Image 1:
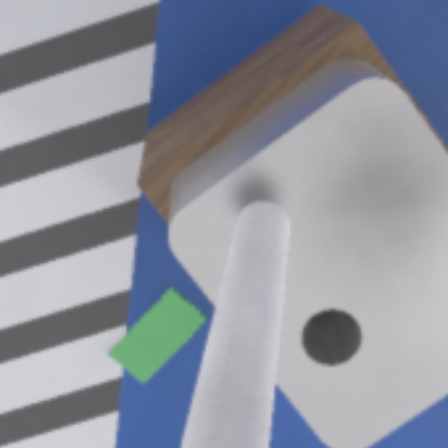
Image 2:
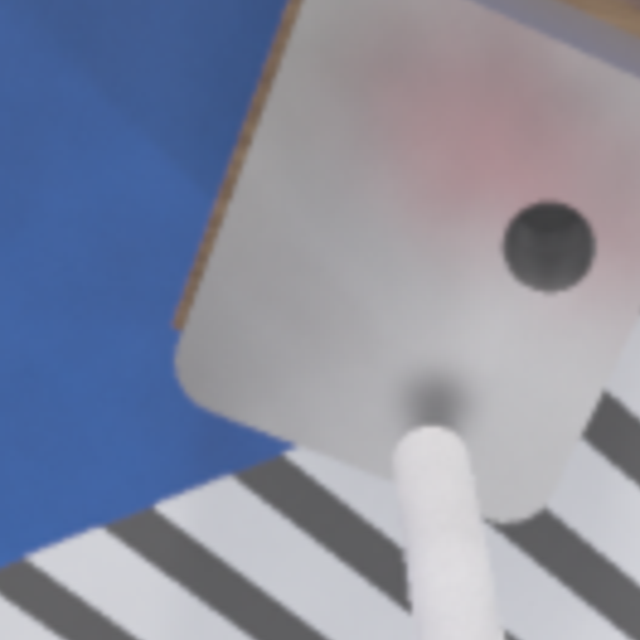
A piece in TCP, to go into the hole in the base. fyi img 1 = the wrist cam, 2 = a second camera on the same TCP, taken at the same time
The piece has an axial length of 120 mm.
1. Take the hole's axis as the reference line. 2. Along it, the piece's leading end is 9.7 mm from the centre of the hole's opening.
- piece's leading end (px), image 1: [263, 226]
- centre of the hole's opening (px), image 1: [331, 337]
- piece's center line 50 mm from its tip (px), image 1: [240, 359]
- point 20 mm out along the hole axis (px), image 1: [348, 383]
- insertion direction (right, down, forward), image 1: [0.00, -0.21, 0.98]
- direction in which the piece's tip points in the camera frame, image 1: [0.14, -0.27, 0.95]
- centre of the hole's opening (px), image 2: [549, 247]
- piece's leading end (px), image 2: [430, 459]
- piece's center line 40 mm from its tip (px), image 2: [458, 628]
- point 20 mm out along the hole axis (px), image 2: [550, 296]
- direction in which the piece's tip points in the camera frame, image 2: [-0.16, -0.54, 0.83]
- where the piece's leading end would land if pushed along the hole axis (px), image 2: [434, 431]
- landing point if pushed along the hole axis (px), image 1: [259, 211]

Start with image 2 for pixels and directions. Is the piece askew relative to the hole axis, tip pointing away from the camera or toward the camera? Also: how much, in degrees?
toward, 5°

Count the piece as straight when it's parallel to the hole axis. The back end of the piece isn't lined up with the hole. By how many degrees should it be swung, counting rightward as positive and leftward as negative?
-8°

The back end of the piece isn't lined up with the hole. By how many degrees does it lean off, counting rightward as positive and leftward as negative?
+8°

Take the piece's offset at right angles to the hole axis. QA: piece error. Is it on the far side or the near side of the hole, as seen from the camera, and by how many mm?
Far side, 27.4 mm

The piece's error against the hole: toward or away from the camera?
Away
